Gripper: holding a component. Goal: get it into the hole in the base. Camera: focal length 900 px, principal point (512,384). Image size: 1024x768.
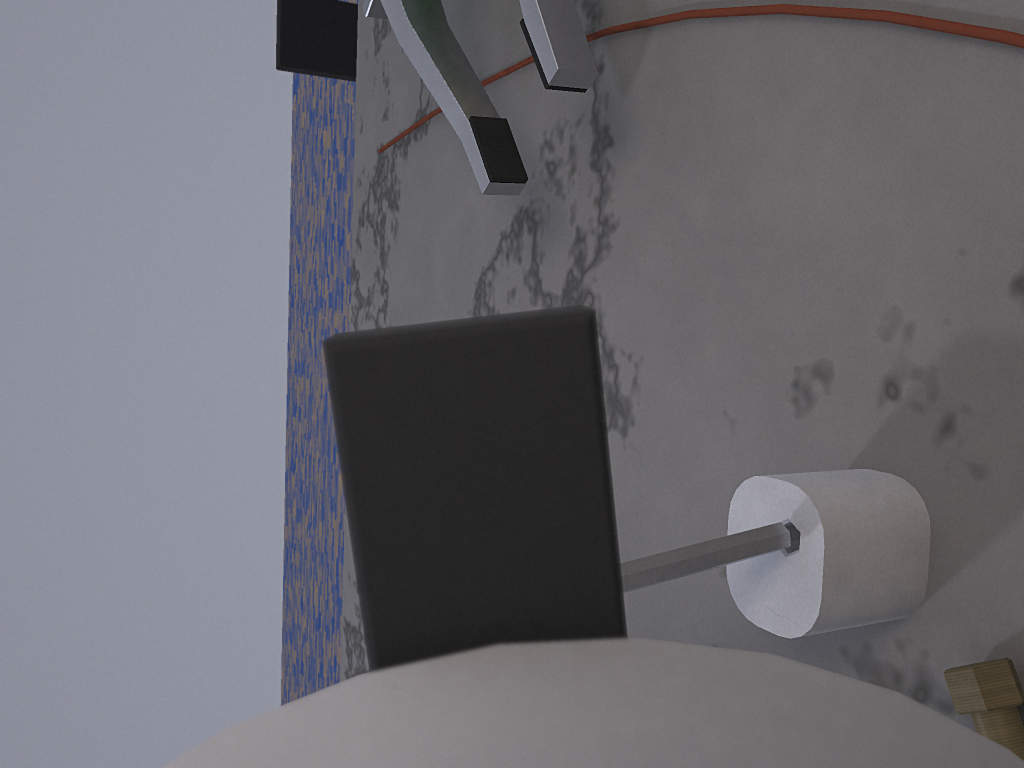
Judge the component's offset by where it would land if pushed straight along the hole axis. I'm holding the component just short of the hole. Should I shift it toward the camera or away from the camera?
I should shift it away from the camera.
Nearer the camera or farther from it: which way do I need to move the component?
Farther from it.
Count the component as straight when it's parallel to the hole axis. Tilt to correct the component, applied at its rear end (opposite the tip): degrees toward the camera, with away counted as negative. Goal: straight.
8°
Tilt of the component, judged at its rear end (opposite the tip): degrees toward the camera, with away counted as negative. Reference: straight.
-8°
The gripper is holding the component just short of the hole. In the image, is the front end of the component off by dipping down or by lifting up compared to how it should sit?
up
